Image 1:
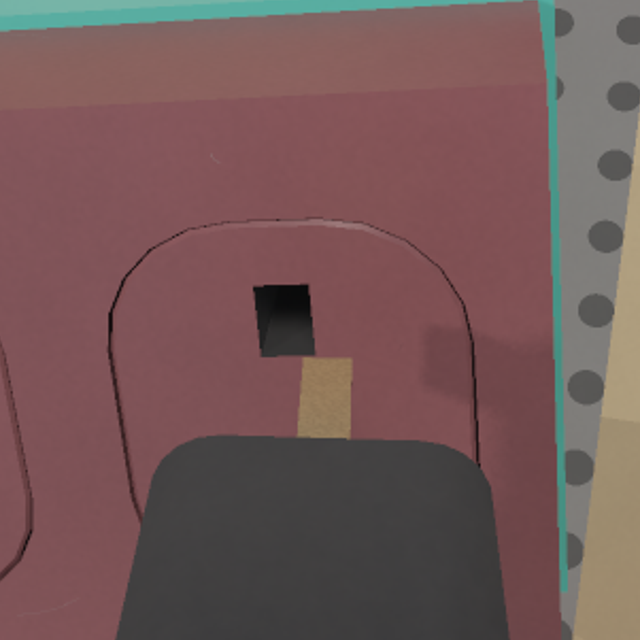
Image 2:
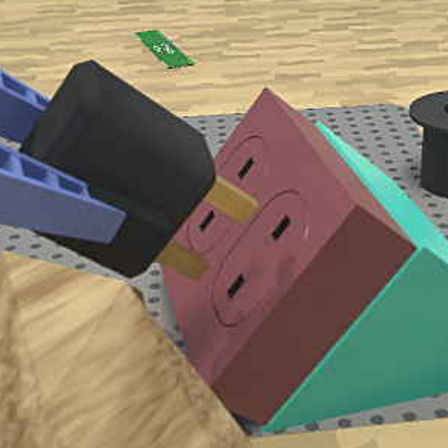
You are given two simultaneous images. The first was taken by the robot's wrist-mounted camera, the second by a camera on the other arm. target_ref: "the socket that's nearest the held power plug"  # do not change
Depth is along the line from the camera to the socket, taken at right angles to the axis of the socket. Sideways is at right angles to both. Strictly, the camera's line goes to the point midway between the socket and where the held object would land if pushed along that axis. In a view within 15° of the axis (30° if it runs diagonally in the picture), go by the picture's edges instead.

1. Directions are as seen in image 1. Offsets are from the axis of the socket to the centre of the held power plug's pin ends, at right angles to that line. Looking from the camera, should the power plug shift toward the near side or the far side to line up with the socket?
Far side
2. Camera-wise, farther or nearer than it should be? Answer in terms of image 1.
Nearer
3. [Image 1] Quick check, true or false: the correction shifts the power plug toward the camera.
False
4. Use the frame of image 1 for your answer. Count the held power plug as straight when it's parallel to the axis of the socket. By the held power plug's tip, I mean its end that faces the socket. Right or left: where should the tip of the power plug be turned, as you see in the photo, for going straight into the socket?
right
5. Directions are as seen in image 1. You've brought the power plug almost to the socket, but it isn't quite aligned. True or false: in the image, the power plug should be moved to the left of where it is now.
True
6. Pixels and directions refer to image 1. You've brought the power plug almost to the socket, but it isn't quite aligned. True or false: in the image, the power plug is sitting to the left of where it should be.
False
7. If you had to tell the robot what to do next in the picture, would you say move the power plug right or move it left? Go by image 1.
I'd say move it left.
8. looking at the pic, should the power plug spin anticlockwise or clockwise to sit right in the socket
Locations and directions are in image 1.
anticlockwise
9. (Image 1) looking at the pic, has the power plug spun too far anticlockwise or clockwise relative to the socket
clockwise
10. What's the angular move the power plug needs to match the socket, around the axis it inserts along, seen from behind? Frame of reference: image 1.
5.2 degrees counterclockwise
